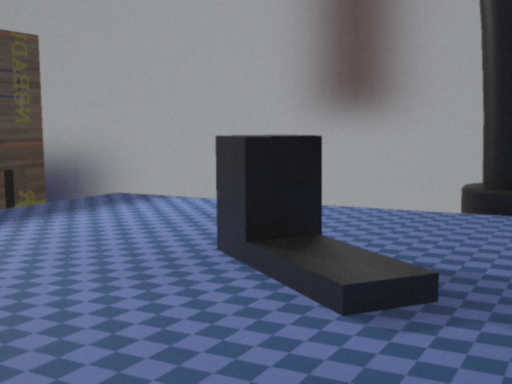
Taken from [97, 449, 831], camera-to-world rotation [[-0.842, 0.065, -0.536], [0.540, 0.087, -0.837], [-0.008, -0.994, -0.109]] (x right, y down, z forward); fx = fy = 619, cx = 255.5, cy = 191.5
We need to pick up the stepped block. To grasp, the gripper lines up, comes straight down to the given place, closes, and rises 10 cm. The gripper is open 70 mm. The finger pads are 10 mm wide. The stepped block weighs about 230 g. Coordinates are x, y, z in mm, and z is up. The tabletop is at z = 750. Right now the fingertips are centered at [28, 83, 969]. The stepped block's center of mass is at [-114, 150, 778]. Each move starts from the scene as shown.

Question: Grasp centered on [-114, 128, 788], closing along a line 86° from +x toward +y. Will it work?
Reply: Yes

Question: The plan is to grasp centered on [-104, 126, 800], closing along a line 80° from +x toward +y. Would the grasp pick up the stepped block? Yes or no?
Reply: Yes
